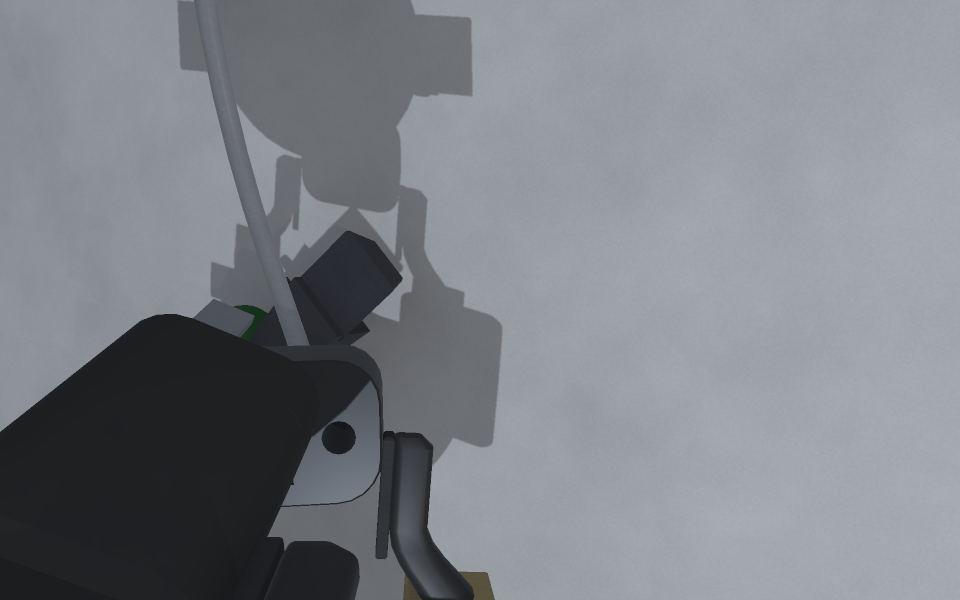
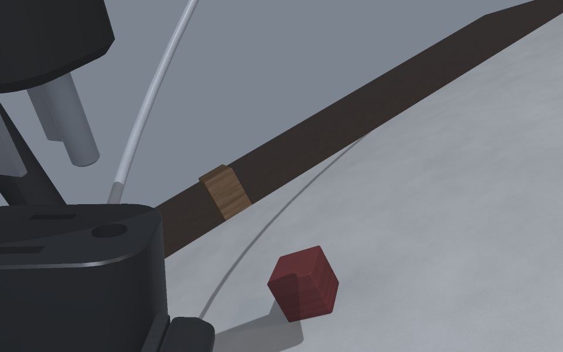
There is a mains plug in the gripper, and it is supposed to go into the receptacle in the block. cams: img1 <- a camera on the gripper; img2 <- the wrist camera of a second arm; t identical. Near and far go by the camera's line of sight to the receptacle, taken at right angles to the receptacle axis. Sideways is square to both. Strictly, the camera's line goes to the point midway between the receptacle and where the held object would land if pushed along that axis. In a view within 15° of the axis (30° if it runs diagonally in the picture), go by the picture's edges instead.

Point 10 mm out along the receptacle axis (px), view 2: (62, 169)

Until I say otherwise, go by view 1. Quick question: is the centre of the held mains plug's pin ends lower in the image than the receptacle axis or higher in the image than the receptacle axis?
Higher

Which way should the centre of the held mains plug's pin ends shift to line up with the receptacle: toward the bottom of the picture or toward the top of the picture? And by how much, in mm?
14 mm down
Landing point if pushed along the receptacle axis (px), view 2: (66, 201)

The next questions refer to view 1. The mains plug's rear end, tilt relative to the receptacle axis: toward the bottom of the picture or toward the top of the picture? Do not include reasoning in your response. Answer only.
Down
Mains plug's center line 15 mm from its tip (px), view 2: (27, 78)
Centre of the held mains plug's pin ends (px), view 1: (252, 360)
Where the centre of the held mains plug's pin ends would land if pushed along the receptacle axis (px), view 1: (261, 352)
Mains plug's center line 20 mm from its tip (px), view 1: (203, 424)

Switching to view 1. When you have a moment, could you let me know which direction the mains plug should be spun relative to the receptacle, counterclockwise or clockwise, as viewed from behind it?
Counterclockwise

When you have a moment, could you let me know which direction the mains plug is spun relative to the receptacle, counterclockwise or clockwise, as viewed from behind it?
Clockwise
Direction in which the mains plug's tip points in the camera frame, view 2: [0.09, 0.85, 0.53]
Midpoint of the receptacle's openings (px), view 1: (302, 439)
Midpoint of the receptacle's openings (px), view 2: (70, 231)
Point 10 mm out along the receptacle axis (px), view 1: (294, 456)
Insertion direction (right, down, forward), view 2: [-0.02, 0.96, 0.28]
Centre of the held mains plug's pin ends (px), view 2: (60, 158)

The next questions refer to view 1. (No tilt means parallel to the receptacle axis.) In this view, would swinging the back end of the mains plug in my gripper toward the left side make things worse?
Yes

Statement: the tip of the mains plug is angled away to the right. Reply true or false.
true
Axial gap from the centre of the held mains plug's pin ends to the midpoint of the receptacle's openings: 8 mm
